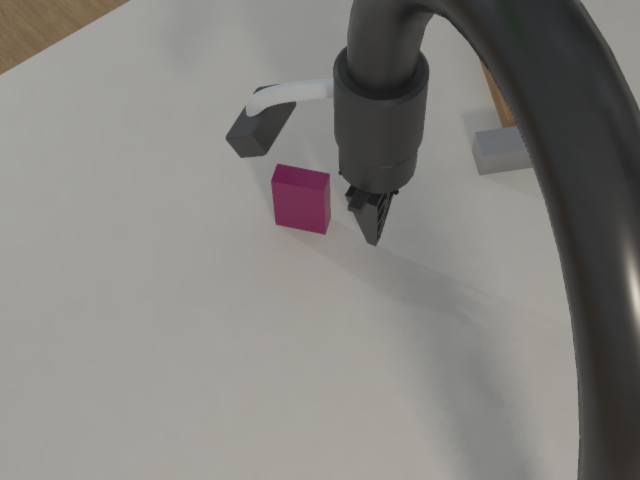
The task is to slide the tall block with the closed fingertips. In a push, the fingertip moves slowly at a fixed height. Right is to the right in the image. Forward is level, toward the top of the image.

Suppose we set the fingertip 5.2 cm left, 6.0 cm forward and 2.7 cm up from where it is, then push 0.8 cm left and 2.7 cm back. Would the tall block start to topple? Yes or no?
Yes
